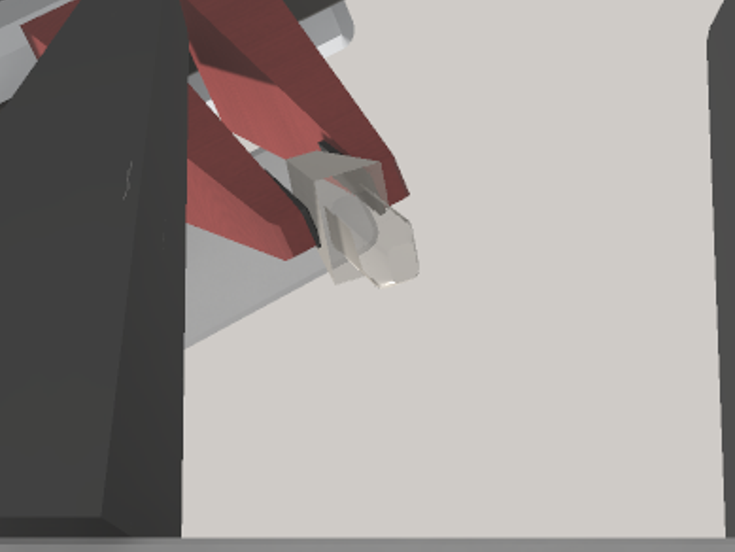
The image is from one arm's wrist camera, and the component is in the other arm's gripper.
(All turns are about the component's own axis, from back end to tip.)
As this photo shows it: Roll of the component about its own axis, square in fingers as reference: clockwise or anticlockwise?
Clockwise
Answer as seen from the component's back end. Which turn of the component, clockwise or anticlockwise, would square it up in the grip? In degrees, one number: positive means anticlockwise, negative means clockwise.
-12
